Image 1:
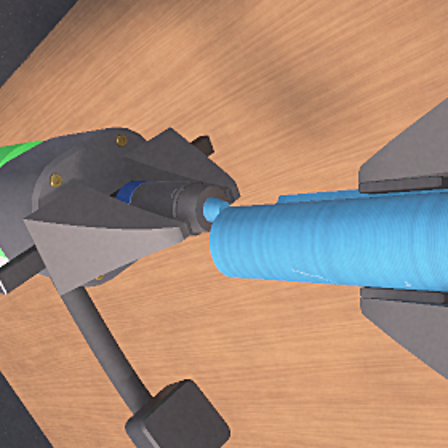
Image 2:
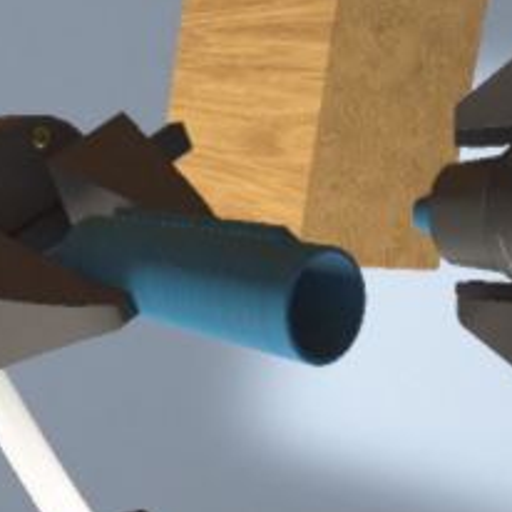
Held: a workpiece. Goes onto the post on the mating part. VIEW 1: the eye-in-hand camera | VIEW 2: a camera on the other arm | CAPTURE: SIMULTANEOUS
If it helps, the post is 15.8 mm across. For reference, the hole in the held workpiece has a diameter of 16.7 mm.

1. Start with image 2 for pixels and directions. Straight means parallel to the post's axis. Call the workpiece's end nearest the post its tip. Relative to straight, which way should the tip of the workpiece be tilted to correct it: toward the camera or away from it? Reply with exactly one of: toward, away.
away
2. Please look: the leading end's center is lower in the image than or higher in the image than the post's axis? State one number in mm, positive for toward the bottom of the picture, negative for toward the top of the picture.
14.3
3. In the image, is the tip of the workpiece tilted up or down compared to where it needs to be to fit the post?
down
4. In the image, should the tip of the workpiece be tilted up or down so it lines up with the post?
up
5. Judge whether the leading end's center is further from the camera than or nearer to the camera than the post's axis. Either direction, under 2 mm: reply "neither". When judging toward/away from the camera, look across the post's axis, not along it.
neither
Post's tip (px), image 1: (224, 209)
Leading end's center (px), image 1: (233, 241)
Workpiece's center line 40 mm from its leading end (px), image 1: (392, 241)
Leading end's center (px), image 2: (327, 306)
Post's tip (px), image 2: (421, 214)
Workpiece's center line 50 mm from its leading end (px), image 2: (119, 263)
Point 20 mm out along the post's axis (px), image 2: (299, 214)
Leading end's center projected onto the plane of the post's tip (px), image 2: (417, 315)
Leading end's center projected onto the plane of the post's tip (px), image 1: (195, 237)
